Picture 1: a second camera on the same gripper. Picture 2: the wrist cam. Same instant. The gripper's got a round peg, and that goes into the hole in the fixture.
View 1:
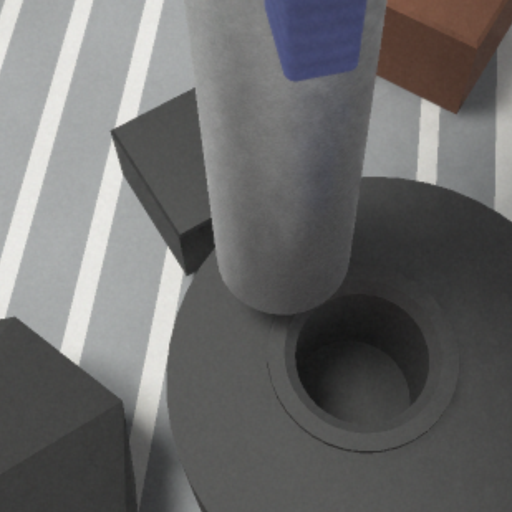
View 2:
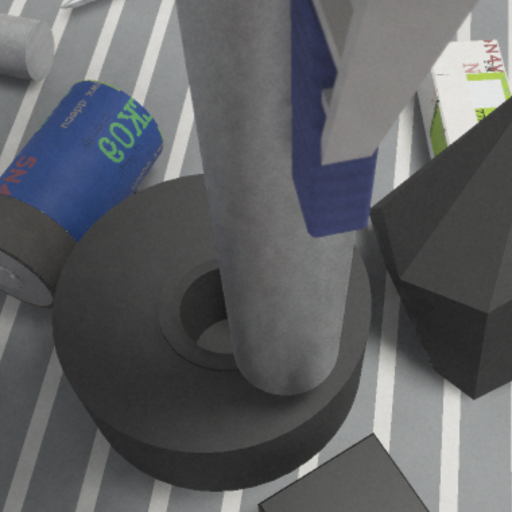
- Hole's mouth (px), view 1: (363, 353)
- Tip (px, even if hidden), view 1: (283, 257)
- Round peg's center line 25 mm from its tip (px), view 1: (283, 188)
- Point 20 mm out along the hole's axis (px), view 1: (373, 315)
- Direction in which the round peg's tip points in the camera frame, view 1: [0.01, 0.53, 0.85]
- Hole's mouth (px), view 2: (228, 305)
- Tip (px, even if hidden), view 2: (285, 348)
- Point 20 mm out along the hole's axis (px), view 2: (221, 262)
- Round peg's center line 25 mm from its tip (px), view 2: (285, 299)
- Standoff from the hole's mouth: 0.76 cm
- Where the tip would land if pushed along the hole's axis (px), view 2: (286, 362)
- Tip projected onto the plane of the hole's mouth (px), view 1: (282, 273)

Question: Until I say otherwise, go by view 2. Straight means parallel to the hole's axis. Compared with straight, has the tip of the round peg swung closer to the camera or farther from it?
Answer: farther

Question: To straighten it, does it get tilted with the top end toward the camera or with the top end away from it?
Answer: Top away

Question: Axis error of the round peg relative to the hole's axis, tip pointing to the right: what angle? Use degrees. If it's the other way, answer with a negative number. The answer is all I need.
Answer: 0

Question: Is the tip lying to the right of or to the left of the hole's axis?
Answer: Right

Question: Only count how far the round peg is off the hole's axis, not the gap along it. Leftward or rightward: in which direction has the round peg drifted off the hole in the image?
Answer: Rightward

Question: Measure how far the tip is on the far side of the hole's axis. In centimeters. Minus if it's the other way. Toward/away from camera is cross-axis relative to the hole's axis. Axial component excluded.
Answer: -1.70

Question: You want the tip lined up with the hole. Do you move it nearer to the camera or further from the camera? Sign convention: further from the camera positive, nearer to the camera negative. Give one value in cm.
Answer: 1.70
